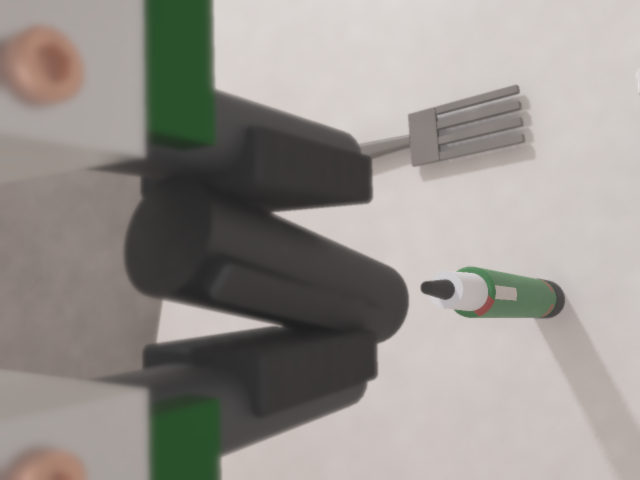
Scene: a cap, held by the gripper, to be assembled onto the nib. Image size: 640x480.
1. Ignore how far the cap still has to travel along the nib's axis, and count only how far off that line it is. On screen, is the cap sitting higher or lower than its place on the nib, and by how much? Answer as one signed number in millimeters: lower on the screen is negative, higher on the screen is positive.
-3.2 mm
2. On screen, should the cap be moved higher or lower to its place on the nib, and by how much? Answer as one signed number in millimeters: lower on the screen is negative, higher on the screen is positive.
+3.2 mm
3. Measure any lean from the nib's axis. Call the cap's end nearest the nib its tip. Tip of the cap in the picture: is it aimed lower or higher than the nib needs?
lower
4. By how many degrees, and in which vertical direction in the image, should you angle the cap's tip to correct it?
8° up
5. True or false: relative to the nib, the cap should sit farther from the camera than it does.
True
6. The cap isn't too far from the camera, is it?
No, it isn't.
